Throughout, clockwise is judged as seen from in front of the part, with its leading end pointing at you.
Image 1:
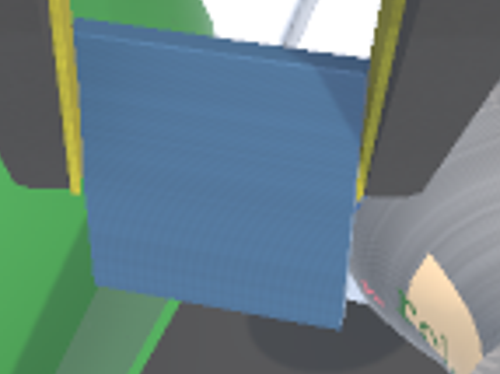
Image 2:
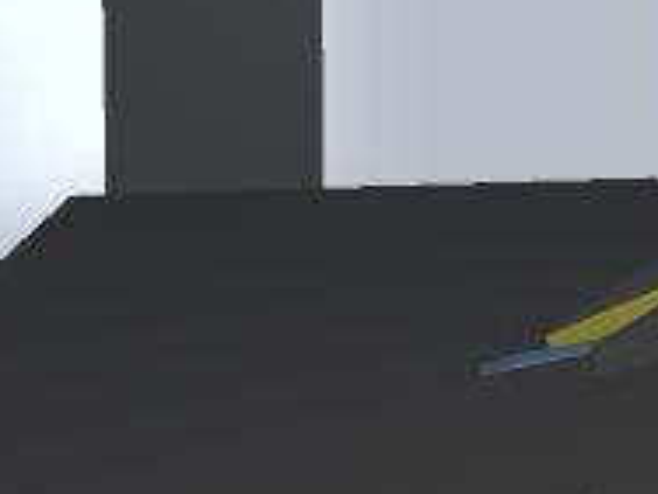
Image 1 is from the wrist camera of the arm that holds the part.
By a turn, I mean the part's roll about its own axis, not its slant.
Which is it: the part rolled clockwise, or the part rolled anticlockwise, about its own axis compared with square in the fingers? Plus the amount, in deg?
13 degrees anticlockwise
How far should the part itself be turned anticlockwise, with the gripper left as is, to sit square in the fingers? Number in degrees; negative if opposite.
-13
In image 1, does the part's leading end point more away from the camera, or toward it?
away
